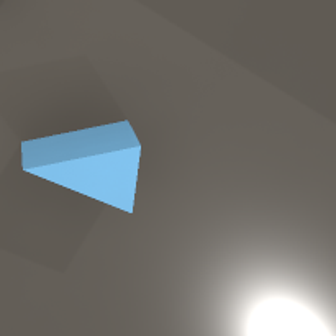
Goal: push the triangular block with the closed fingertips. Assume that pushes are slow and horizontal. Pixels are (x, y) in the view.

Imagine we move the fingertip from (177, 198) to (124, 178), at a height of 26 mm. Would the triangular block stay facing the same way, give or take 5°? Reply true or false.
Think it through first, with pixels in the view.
In the view, it goes mostly left.
The center of mass is at (93, 161). Projected to the push's height, it's at (96, 168).
The push's line passes through the center of mass.
Pushing left, through the center of mass, slides it with almost no turn.
Answer: true
